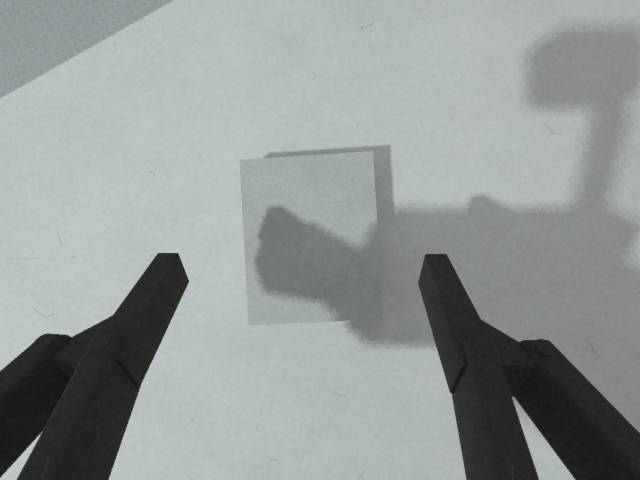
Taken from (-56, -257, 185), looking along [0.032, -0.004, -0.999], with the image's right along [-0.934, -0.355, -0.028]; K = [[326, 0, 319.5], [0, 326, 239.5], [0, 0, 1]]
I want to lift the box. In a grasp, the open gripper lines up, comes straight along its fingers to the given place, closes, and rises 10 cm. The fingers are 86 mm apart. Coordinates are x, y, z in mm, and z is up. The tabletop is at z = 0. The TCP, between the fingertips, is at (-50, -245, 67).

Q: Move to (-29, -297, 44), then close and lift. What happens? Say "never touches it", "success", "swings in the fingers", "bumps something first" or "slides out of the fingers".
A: never touches it

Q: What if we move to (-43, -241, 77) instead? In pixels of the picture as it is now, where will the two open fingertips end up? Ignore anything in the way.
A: (148, 273) and (406, 275)

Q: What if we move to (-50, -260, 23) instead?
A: (233, 234) and (407, 235)

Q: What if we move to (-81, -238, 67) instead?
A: (256, 319) and (497, 321)

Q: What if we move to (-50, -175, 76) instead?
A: (96, 466) and (353, 472)
